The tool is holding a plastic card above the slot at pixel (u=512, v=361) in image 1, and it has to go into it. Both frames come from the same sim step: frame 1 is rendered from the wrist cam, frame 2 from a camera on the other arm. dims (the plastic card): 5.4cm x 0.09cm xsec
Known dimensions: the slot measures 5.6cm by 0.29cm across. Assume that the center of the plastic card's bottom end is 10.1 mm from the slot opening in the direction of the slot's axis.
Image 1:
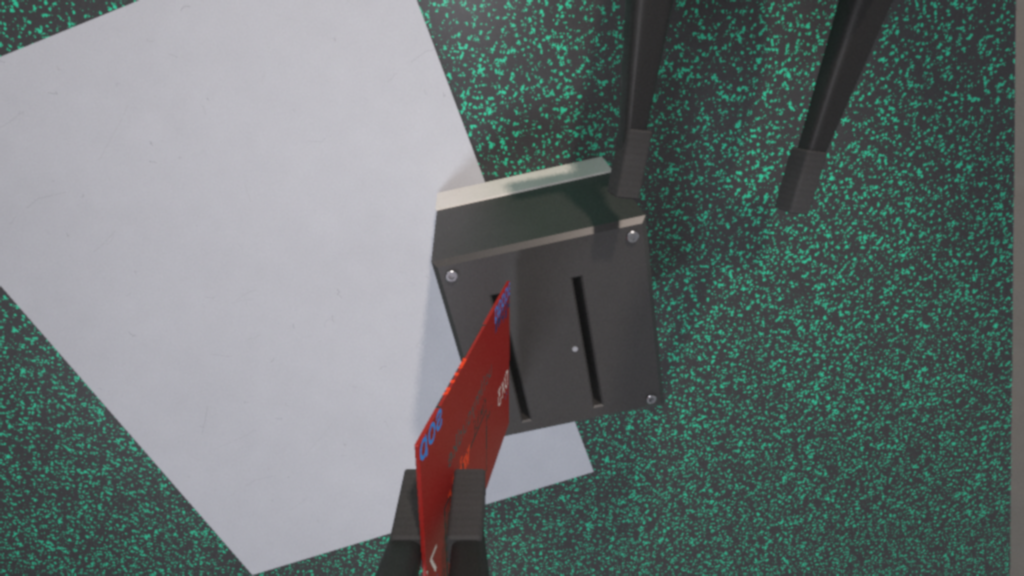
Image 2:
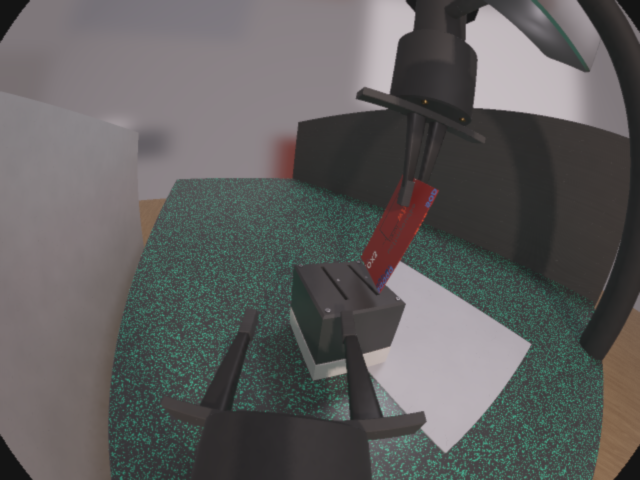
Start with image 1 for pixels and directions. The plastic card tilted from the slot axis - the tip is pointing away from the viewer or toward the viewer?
Away
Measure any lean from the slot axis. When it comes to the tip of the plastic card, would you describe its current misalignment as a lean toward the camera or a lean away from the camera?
Away
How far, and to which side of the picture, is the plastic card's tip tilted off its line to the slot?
15° to the right
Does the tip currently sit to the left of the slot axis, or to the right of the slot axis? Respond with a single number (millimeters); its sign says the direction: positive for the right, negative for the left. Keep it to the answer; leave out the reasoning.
-1
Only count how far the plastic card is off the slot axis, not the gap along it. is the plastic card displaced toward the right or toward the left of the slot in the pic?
toward the left
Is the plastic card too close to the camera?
Yes.
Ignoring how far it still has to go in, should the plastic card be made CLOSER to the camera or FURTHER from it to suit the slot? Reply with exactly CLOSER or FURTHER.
FURTHER
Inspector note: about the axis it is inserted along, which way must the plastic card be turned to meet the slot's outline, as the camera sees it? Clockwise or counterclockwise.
counterclockwise
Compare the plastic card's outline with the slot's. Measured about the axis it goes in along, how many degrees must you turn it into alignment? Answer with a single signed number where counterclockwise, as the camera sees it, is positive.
+12 degrees
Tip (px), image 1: (508, 355)
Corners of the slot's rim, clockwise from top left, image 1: (491, 296), (499, 294), (530, 419), (522, 421)
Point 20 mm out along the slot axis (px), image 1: (516, 397)
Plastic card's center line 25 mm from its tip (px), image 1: (491, 395)
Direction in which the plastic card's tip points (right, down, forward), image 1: [0.20, -0.36, 0.91]
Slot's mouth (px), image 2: (361, 278)
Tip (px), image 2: (369, 273)
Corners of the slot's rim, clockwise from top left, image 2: (346, 264), (349, 264), (379, 294), (376, 294)
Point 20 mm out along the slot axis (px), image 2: (365, 257)
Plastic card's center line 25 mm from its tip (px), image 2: (383, 248)
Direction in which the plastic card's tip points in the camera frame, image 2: [-0.38, 0.85, 0.36]
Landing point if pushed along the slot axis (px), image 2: (367, 283)
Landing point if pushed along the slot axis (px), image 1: (506, 339)
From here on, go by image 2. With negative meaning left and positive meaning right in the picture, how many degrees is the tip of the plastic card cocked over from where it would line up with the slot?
-17°
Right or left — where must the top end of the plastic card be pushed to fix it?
It must be pushed to the left.
